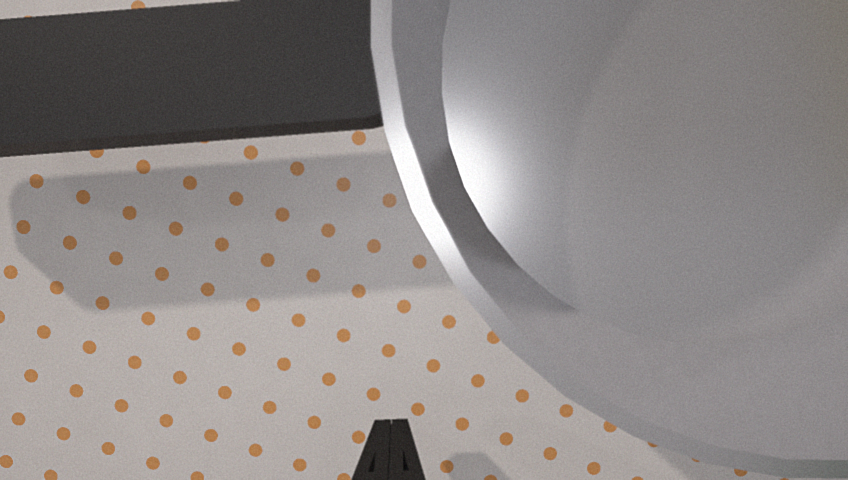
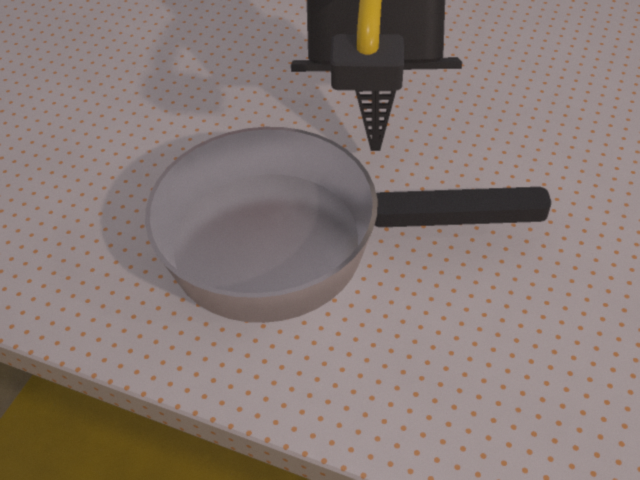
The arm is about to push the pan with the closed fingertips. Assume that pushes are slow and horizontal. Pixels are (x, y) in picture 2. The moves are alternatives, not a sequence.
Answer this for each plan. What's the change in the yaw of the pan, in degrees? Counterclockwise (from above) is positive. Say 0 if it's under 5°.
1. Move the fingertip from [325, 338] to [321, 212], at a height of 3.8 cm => 24
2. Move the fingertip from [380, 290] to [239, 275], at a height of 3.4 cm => -34
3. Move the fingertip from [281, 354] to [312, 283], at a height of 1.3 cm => 12
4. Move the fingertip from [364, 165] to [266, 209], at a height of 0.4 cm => 24
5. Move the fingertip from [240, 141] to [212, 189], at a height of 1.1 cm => 12
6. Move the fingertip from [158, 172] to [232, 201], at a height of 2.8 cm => 0
